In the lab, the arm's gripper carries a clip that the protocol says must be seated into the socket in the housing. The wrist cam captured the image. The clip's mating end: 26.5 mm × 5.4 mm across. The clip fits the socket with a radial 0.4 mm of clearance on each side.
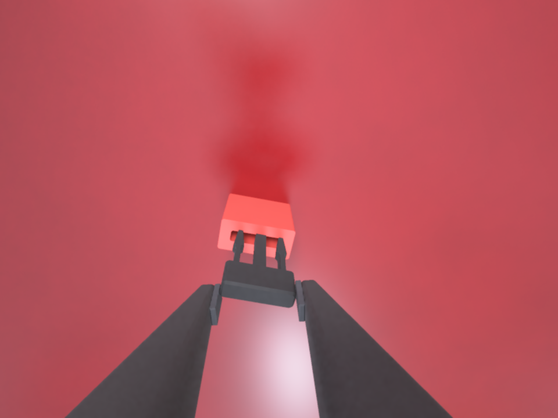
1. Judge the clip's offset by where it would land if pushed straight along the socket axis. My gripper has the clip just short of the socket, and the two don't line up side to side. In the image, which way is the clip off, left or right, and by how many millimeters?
Right, 2.0 mm

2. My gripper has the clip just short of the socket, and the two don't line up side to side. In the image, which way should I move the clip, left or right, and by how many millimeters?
Left, 2.0 mm

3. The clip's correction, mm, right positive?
-2.0 mm

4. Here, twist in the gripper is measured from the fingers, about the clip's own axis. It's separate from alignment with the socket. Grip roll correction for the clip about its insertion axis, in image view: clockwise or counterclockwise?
counterclockwise

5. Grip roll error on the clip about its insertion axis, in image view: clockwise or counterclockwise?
clockwise

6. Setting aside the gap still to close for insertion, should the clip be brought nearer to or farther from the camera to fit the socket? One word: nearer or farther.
farther

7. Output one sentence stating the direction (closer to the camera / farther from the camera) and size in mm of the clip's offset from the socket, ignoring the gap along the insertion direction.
The clip is 1.2 mm closer to the camera.

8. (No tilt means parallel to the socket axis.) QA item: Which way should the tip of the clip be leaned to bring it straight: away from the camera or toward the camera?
The tip should be leaned 2.7° away from the camera.

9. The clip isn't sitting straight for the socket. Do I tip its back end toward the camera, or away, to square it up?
Toward

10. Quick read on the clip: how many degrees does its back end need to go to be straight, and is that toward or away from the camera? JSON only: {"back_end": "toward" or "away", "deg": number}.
{"back_end": "toward", "deg": 2.7}
